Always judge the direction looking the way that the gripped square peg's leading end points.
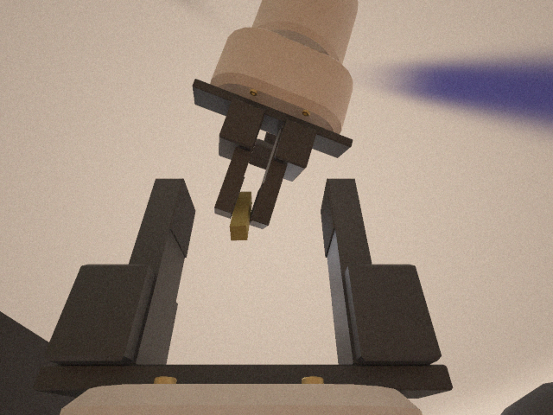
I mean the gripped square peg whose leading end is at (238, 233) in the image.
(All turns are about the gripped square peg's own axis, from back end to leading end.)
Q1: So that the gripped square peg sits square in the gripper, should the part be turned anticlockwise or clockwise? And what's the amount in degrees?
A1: 21.7° anticlockwise
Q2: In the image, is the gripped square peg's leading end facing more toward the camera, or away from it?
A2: toward
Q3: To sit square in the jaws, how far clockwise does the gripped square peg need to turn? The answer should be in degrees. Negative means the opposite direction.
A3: -21.7
